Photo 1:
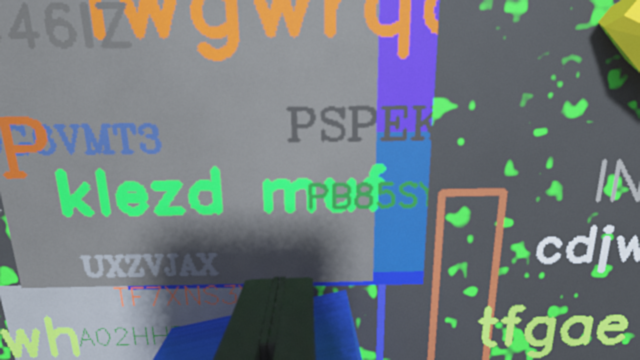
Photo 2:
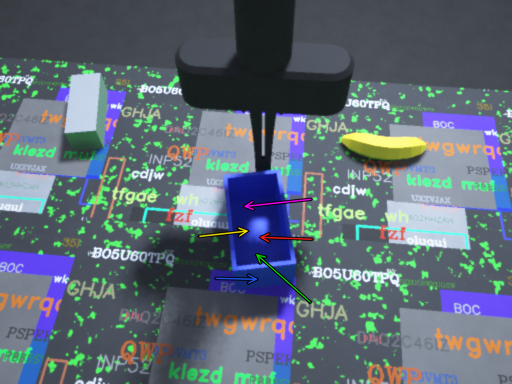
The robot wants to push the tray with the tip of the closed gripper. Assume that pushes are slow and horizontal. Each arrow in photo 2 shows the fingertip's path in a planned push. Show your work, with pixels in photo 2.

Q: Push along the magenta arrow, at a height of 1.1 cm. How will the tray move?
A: Center of mass: [257, 230]
Path: [310, 199] to [245, 206]
Looking along the push, its line passes 3.8 cm right of the center of mass.
Pushing on the right turns it counterclockwise.
Answer: It slides, and turns counterclockwise by about 35° (seen from above).
